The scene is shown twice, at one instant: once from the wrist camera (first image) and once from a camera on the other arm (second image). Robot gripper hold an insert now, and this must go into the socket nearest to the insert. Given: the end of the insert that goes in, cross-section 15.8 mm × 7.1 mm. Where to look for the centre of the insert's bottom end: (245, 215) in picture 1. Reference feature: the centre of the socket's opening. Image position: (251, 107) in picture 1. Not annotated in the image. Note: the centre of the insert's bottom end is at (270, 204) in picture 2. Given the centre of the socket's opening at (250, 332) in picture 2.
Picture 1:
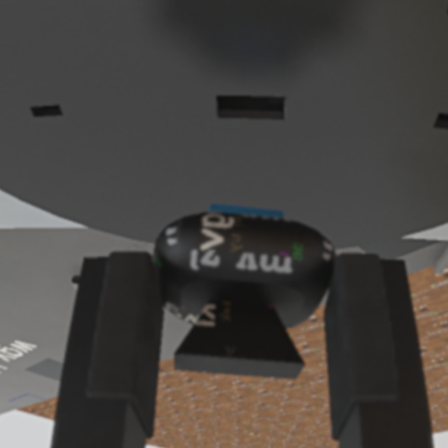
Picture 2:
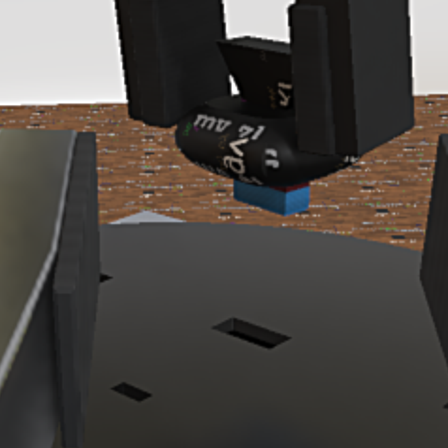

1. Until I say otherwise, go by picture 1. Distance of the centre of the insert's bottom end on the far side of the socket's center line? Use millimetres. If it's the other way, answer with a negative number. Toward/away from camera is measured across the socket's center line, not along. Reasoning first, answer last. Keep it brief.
Picture 1: tip at (245, 215), socket at (251, 107)
Picture 2: tip at (270, 204), socket at (250, 332)
Let g be the gap along the axis, d the offset away from picture 1's camera, and s the offset to the right in picture 1
s ≈ -0.4 mm
In picture 1 it looks 23.4 mm out along the axis: 0.68 g + 0.73 d = 23.4
In picture 2 it looks 27.1 mm out along the axis: 0.91 g + 0.32 d + 0.27 s = 27.1
Solving: g = 27.7 mm, d = 6.3 mm
=> 6.3
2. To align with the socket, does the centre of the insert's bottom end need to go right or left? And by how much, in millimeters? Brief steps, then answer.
Tip at (245, 215), socket at (251, 107)
Gap along the axis ≈ 27.7 mm
Pushed straight in, it lands at (248, 125)
Its miss has a component of 1.6 px left
Scale that way ≈ 4.13 px/mm
Offset = 1.6 / 4.13 = 0.4 mm
=> Right, 0.4 mm
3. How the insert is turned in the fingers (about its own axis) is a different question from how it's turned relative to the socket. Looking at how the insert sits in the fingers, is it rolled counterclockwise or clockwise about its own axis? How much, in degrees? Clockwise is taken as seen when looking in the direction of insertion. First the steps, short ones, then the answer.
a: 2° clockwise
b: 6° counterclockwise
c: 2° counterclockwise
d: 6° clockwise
Across its tip, its midline runs from (210, 212) to (279, 219)
Square in the fingers, that would run from (210, 214) to (279, 217)
So it's rolled about 6° clockwise
=> d
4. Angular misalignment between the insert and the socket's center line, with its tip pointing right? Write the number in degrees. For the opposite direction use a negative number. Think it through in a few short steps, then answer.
Tip at (245, 215)
30 mm back along its center line: (238, 345)
If it were straight, that would be at (239, 344)
The difference has a component of 0.8 px left
At about 5.24 px/mm, that's 0.8 / 5.24 = 0.2 mm
Its back end leans asin(0.2 / 30) = 0° that way
=> 0
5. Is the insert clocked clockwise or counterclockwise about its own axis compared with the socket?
Clockwise
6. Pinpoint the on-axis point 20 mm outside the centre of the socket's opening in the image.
(248, 170)
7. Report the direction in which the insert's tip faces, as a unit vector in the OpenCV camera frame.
[0.05, -0.90, 0.43]
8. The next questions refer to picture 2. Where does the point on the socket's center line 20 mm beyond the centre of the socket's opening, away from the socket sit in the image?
(250, 245)
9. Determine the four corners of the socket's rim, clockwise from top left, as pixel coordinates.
(210, 327), (233, 317), (292, 337), (269, 349)
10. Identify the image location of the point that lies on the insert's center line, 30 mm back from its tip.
(271, 66)
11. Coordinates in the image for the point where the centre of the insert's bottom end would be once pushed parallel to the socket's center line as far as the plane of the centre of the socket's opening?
(270, 324)
